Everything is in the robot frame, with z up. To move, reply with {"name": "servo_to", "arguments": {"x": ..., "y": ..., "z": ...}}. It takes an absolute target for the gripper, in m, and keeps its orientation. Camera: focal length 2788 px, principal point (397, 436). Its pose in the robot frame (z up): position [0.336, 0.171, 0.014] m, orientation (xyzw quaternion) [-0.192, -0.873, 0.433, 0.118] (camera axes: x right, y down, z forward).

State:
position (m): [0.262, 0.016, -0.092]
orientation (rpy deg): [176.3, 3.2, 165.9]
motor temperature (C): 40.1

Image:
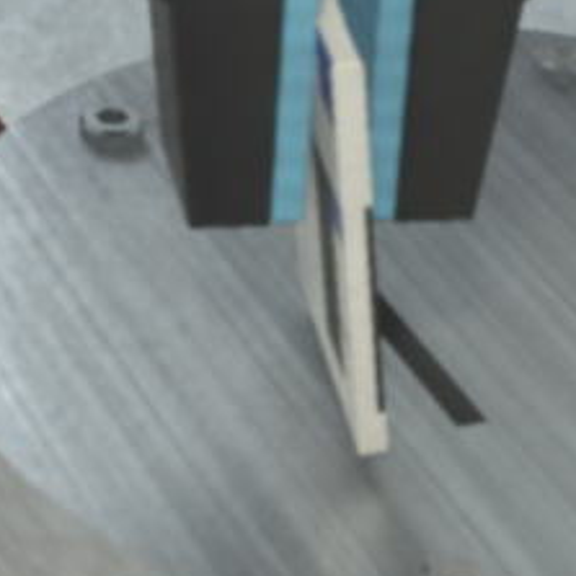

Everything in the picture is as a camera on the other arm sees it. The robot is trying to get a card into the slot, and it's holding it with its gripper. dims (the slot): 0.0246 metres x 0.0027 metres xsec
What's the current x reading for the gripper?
0.262 m

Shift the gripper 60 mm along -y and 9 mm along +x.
{"name": "servo_to", "arguments": {"x": 0.271, "y": -0.044, "z": -0.092}}
